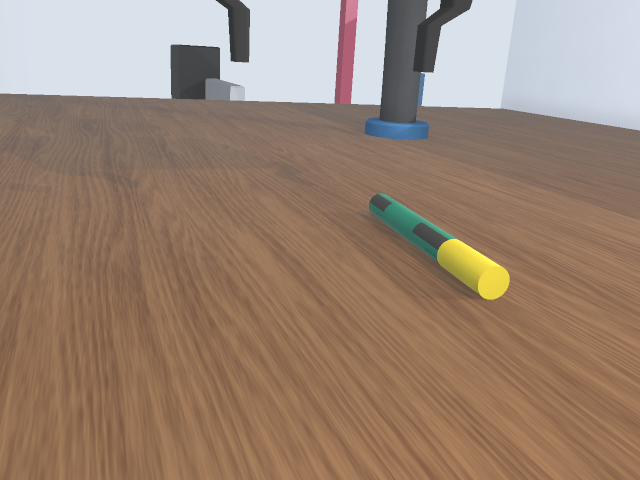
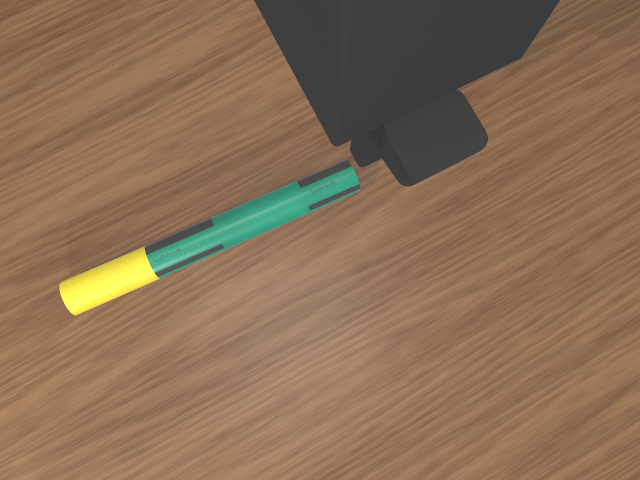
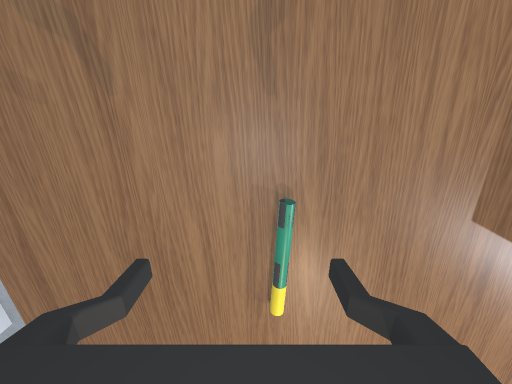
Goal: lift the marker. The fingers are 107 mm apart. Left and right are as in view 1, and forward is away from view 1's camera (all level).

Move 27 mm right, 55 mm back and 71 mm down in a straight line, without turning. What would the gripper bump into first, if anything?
Nothing
